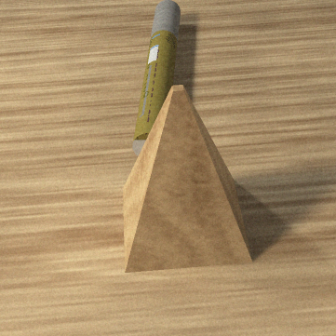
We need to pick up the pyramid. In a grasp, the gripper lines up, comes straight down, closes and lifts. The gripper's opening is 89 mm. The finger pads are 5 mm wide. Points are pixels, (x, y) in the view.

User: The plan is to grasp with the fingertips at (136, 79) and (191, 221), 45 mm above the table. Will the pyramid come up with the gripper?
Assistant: Yes
